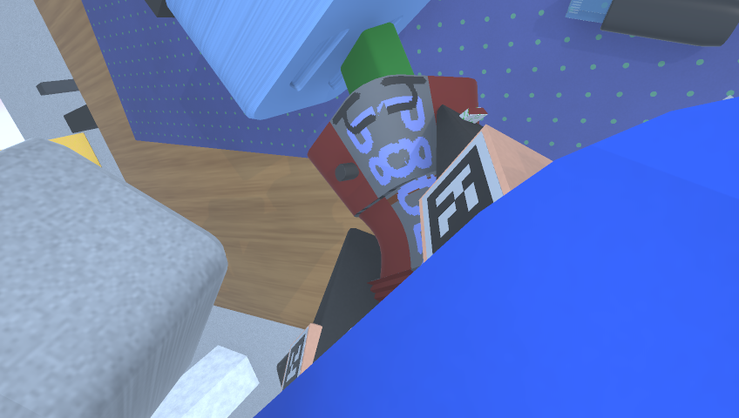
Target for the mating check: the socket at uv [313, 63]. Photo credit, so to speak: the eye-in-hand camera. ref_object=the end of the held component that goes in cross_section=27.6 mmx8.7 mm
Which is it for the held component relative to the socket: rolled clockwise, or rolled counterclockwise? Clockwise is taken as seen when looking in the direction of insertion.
Counterclockwise
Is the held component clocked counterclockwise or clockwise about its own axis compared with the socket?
Counterclockwise
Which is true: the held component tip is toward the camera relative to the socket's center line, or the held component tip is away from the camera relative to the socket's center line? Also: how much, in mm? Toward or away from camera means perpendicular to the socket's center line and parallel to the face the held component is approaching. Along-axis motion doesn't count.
12 mm away
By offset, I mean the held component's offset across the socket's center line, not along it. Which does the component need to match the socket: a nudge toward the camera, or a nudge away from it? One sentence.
It needs a nudge toward the camera.
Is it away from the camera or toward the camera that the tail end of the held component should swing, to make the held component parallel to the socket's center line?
Away
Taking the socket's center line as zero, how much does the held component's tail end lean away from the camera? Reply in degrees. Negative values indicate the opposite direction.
-16.2
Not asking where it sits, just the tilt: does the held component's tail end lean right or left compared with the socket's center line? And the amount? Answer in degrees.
12.8° left
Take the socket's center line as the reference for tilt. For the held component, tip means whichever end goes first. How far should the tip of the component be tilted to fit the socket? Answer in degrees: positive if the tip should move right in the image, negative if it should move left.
-12.8°
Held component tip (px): [361, 51]
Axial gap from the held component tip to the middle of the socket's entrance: 2 mm
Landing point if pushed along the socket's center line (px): [357, 46]
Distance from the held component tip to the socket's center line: 19 mm
